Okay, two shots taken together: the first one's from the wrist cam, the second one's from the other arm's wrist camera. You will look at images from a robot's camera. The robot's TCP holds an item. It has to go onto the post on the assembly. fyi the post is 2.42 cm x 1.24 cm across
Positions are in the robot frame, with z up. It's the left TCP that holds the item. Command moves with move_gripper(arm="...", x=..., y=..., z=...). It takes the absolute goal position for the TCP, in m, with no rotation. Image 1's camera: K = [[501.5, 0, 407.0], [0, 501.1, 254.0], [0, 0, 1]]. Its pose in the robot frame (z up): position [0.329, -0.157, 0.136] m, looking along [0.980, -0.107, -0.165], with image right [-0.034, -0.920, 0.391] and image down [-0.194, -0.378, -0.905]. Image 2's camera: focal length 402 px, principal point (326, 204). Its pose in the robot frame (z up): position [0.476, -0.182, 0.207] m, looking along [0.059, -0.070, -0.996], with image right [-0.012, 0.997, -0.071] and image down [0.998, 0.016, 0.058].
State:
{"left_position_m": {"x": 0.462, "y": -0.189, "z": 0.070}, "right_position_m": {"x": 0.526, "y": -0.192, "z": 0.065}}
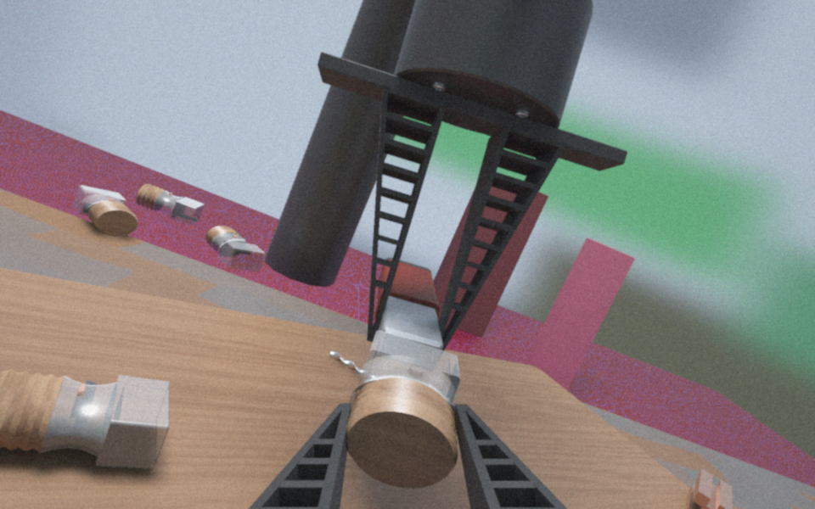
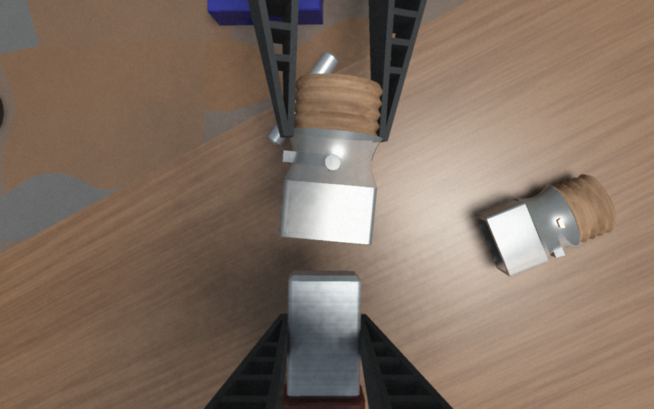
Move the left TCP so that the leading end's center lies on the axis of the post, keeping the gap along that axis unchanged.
move_gripper(arm="left", x=0.462, y=-0.189, z=0.070)
